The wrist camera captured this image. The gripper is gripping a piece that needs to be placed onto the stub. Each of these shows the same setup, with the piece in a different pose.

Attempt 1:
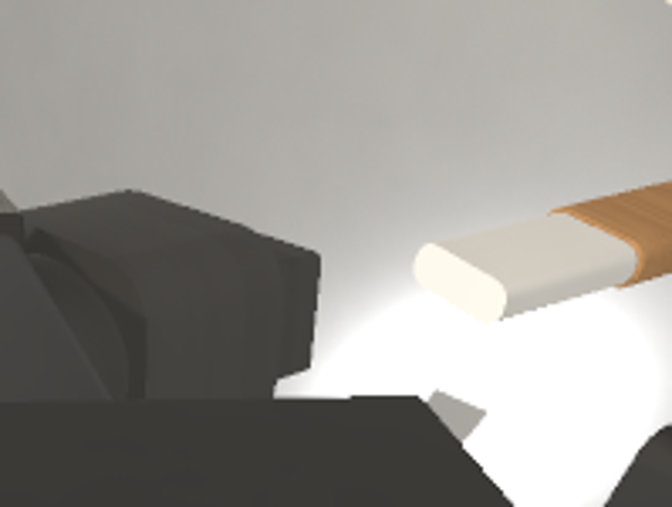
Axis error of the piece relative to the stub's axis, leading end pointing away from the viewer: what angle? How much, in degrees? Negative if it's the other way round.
4

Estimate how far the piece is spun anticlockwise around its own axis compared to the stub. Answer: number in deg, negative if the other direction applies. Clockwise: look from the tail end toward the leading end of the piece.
12

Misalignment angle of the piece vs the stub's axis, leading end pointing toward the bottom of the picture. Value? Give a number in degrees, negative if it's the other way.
-2
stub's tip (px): [458, 283]

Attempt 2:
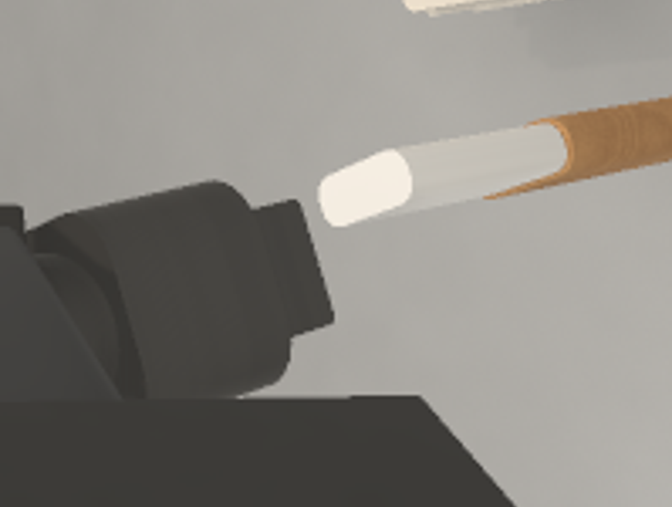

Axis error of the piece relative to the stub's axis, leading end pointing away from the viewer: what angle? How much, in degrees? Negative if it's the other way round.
0

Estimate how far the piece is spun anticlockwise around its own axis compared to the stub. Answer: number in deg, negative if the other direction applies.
-3

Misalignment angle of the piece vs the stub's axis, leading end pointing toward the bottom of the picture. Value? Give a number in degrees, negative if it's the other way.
-2
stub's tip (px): [362, 189]

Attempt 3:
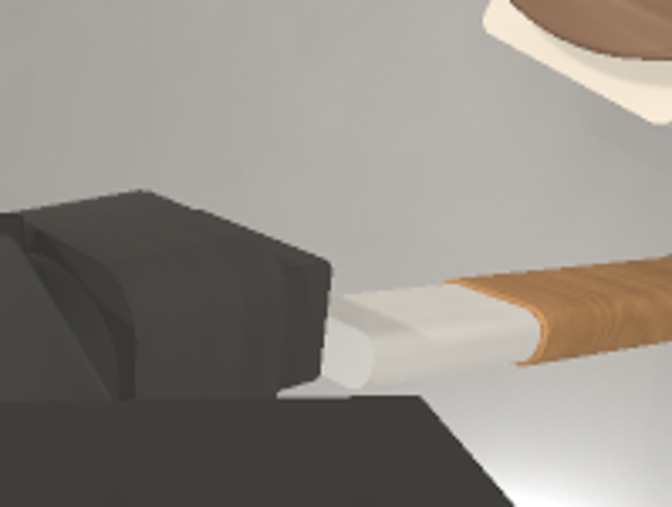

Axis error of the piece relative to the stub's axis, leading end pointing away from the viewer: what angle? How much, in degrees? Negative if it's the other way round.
-3

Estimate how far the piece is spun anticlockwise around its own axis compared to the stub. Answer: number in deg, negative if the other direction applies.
-1

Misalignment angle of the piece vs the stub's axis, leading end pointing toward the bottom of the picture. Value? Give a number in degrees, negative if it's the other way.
-6
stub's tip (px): [320, 343]

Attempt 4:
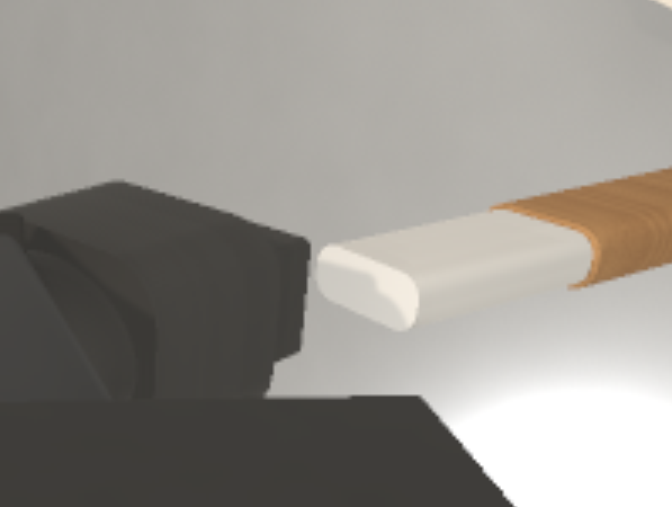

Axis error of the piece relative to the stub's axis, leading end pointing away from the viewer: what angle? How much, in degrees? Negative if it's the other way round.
9

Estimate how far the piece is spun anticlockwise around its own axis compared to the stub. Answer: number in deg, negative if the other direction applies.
0

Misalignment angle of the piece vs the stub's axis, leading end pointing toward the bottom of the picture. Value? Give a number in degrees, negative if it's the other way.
-5
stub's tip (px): [364, 286]

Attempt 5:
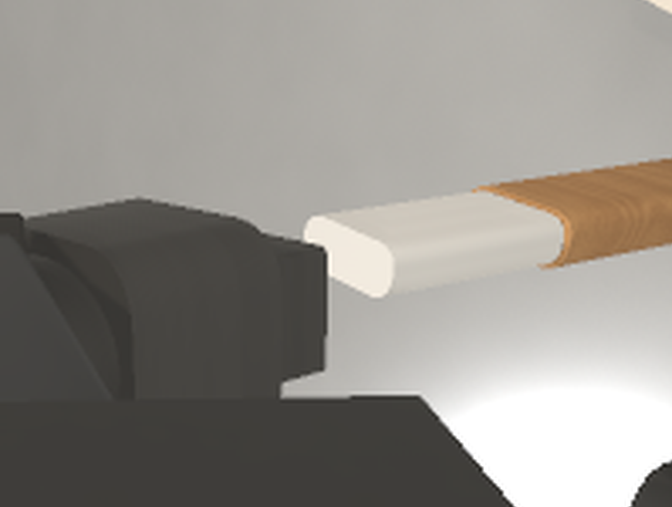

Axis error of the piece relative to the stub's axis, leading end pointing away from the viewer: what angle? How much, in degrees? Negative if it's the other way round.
2

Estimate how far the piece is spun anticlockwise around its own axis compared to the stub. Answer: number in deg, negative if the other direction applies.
10

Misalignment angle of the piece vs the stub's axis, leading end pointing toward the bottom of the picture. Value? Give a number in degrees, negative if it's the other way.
-2
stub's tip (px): [346, 255]

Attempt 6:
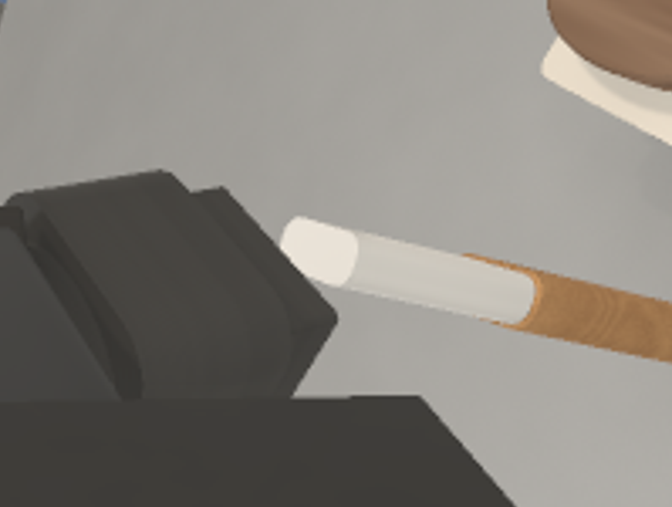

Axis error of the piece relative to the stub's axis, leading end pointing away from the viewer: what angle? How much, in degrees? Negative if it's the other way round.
8

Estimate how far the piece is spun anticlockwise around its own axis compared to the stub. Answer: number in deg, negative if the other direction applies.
-30

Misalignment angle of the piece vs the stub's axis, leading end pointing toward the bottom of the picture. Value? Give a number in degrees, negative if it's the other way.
-19
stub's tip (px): [316, 250]

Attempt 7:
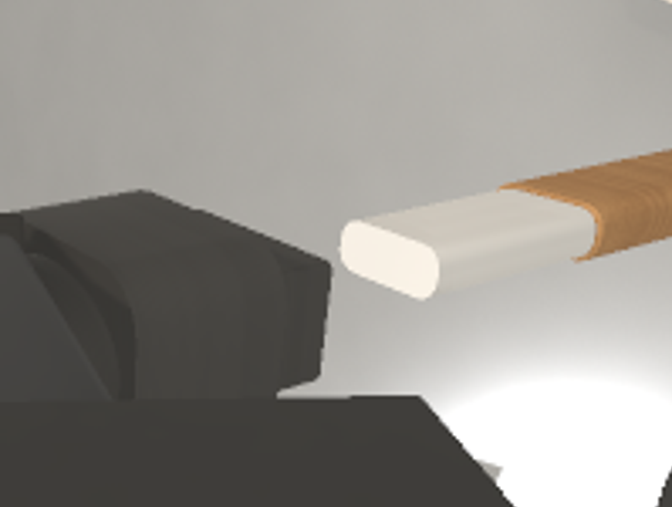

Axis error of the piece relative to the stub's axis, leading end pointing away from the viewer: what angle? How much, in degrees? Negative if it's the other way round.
0

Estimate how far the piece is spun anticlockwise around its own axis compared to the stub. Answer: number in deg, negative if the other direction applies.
0

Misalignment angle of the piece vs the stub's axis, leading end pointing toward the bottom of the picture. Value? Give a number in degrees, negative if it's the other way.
0
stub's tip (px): [387, 258]

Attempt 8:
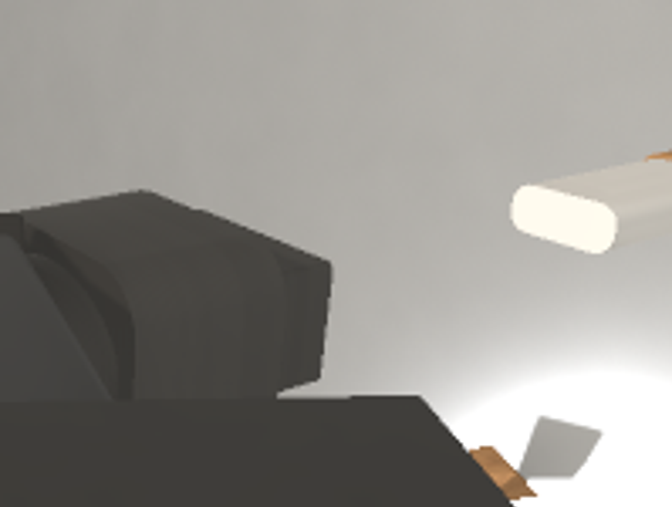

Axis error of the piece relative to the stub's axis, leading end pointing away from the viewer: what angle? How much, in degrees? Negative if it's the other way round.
0

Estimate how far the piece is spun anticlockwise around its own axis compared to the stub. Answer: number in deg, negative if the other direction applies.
0

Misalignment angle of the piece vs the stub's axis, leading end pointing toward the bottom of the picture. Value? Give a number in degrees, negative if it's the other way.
0
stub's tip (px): [561, 218]
